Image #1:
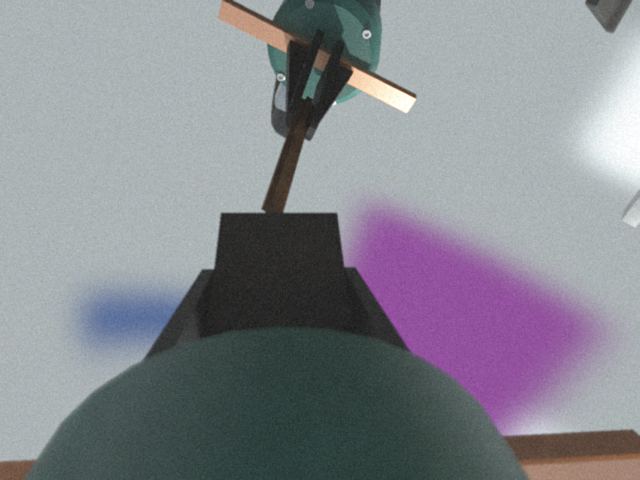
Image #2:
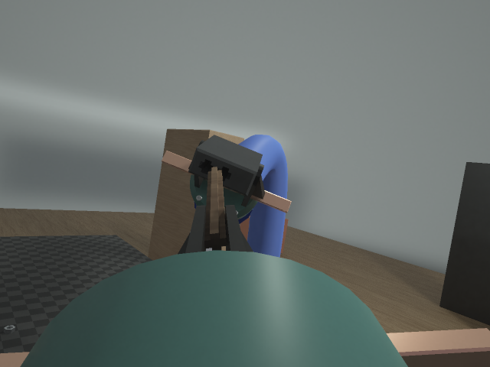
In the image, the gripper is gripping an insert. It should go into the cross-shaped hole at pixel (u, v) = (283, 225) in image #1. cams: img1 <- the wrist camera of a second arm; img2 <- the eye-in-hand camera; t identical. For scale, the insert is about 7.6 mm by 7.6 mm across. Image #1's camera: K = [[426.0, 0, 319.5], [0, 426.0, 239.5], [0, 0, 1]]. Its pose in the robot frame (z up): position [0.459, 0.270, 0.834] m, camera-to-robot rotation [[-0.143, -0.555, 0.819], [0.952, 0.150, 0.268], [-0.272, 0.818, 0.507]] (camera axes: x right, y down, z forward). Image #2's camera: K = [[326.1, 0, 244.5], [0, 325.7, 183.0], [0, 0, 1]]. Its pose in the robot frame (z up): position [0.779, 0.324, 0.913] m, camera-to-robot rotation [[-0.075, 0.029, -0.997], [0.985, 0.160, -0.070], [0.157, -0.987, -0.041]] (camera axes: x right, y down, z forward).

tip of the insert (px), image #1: (271, 211)
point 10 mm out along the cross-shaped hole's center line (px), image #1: (283, 205)
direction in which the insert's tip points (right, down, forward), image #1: [-0.13, 0.71, -0.69]
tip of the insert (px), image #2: (215, 173)
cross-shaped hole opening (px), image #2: (223, 173)
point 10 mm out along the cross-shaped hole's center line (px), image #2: (220, 178)
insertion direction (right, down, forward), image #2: [0.11, -0.29, 0.95]
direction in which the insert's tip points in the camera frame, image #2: [-0.09, -0.33, 0.94]
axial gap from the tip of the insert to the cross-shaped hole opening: 8 mm
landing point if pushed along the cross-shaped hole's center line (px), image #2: (217, 170)
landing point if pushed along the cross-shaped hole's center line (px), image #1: (271, 227)

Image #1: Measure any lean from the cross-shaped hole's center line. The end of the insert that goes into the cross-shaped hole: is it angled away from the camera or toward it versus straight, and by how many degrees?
Toward the camera, 2°

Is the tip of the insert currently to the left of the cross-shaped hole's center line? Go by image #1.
yes

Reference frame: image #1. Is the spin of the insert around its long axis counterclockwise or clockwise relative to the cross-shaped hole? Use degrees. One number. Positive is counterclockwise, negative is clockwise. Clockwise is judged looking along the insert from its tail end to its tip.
+27

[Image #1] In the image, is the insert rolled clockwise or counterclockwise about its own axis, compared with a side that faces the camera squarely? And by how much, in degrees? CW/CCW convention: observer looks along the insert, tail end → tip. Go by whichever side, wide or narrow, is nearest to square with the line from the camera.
14 deg counterclockwise

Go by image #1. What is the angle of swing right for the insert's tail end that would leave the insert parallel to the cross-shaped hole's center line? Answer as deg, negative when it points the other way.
-12

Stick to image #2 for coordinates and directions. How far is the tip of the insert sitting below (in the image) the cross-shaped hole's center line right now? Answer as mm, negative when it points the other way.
-2

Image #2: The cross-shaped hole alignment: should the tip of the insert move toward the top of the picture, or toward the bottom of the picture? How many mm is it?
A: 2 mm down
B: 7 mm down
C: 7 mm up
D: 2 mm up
A
